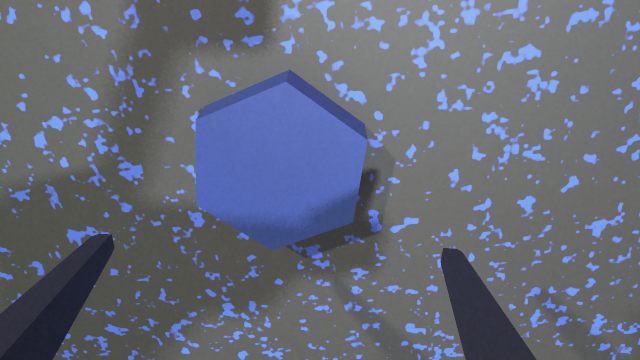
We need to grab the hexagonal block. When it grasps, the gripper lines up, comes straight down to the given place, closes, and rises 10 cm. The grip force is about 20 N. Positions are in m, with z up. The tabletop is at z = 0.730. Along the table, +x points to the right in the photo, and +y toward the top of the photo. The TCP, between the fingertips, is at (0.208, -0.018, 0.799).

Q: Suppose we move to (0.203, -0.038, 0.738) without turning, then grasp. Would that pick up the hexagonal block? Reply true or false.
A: true

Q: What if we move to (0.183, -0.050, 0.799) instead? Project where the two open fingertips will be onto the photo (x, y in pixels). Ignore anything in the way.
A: (48, 335) and (336, 347)

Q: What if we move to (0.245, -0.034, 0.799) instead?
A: (270, 294) and (580, 307)
